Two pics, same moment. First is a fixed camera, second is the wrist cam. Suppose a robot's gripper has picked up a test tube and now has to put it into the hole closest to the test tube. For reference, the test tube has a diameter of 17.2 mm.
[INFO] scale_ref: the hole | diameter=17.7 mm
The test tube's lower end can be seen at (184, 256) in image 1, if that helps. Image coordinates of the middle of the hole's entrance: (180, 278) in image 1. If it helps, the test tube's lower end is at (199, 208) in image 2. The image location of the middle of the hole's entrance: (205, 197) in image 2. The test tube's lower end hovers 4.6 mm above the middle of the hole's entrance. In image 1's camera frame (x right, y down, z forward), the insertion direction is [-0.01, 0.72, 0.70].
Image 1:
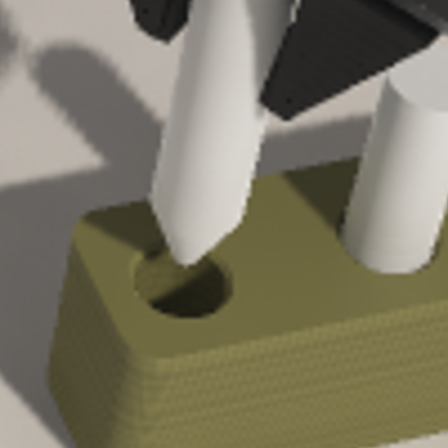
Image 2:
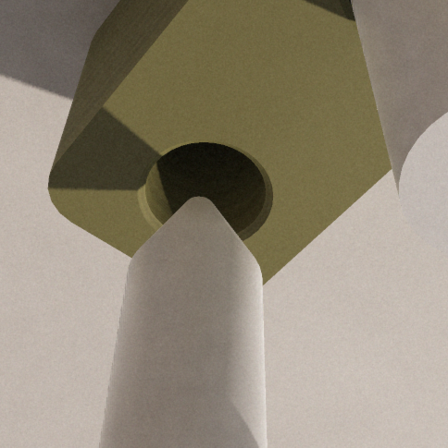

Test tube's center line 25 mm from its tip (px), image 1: (205, 167)
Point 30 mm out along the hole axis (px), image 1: (205, 171)
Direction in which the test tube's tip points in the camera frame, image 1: [-0.01, 0.72, 0.70]
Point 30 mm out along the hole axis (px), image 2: (196, 346)
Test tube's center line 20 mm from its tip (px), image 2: (192, 306)
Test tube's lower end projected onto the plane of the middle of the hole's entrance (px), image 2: (200, 189)
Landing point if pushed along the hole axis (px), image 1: (181, 272)

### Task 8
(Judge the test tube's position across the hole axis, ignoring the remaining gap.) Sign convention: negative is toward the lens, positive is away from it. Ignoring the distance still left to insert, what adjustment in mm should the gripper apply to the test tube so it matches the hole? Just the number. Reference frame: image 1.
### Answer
-1.4

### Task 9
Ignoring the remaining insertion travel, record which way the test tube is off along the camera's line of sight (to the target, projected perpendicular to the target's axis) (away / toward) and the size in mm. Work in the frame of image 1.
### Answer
Away, 1.4 mm

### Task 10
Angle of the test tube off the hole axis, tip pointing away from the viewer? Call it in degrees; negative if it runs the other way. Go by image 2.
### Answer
0
